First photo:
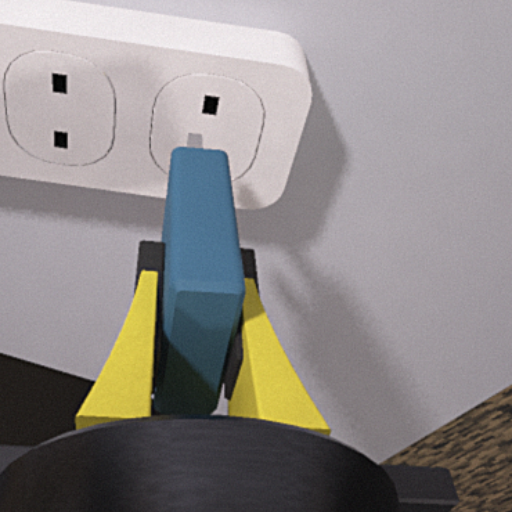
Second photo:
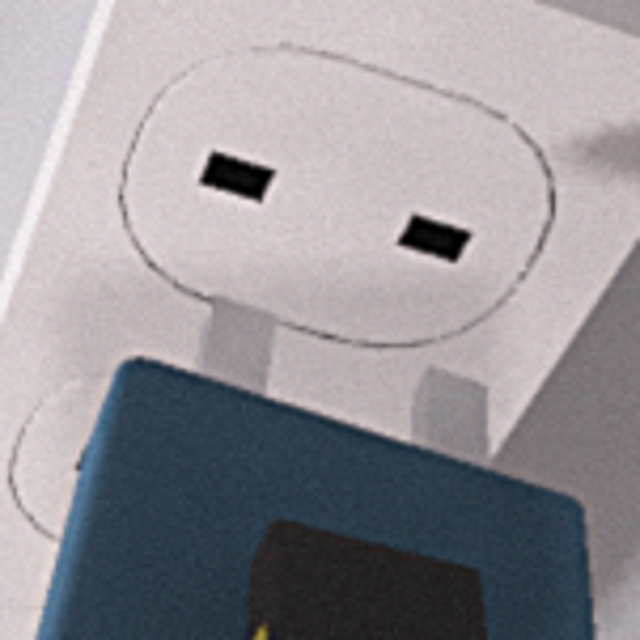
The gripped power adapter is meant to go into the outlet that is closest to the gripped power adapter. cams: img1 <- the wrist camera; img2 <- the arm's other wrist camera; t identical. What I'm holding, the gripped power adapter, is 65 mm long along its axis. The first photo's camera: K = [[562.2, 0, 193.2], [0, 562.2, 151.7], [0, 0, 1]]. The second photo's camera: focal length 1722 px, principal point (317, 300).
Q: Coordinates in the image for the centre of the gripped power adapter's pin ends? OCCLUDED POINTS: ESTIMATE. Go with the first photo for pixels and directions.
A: (189, 171)

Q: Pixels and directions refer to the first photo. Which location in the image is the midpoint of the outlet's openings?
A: (205, 133)

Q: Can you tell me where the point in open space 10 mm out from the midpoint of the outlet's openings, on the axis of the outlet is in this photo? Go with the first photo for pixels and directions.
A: (204, 152)

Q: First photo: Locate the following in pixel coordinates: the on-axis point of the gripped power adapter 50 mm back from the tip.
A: (193, 302)

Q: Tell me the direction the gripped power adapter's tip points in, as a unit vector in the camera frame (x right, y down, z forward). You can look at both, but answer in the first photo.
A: [-0.03, -0.57, 0.82]

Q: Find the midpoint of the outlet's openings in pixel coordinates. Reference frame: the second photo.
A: (337, 208)

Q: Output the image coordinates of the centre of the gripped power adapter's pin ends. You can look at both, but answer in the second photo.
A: (346, 351)

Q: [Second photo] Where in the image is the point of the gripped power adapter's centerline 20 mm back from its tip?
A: (334, 490)

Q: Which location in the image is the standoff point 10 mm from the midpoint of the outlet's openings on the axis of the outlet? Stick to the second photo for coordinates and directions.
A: (335, 271)

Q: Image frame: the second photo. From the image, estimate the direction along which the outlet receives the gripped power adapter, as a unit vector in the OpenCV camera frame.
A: [0.02, -0.67, 0.74]

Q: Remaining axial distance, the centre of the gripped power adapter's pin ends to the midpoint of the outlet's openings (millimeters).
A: 16.9 mm

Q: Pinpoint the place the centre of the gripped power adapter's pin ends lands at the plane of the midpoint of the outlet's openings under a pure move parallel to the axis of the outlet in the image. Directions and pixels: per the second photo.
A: (347, 240)

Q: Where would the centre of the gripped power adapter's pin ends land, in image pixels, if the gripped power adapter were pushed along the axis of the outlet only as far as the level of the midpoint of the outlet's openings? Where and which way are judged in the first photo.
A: (193, 138)

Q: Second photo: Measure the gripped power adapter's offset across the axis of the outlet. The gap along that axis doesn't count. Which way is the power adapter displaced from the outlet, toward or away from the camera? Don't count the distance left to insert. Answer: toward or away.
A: away

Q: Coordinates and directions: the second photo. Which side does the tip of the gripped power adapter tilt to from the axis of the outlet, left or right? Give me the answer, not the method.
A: Right

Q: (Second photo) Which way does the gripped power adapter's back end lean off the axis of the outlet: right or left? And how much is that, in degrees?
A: Left, 2 deg

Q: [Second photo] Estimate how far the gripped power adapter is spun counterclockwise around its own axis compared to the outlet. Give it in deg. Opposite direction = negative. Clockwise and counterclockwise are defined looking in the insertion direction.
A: +1

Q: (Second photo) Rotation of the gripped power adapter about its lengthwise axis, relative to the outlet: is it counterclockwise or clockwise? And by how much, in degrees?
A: Counterclockwise, 1 deg

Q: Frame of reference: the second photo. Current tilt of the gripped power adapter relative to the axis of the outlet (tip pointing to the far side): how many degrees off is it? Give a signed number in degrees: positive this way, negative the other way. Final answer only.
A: +6

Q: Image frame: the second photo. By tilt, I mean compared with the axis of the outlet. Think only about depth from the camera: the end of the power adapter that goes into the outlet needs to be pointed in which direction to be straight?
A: Toward the camera

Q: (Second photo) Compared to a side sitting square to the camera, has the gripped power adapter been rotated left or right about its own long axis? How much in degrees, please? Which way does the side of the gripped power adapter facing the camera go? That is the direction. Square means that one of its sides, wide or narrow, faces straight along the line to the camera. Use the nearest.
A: Right, 17 deg

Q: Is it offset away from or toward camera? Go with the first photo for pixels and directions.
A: Away

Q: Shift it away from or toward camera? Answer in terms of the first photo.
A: Toward
